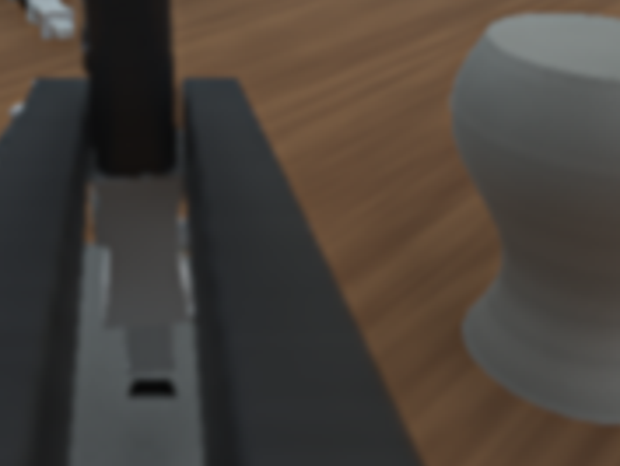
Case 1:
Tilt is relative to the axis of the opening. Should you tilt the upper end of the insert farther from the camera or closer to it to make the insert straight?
farther

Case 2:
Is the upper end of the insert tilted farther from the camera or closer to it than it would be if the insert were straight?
closer

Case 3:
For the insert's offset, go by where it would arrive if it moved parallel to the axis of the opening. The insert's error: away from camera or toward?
Toward the camera.

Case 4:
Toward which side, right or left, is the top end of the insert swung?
left

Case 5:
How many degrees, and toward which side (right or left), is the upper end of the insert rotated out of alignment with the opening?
3° to the left

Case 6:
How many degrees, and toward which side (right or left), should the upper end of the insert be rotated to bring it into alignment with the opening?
3° to the right
